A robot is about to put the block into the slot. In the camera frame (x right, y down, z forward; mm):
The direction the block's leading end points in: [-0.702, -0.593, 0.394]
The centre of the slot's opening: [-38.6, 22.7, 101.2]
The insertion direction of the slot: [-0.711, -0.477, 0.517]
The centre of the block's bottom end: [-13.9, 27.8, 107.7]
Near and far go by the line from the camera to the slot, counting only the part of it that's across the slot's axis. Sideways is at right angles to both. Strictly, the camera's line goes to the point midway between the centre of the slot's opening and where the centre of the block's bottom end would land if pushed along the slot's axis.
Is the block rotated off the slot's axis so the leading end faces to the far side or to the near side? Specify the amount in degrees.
Near side, 9°
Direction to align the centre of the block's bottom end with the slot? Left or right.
Left
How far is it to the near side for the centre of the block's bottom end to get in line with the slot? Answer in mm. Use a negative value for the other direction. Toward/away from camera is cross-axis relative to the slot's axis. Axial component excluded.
13
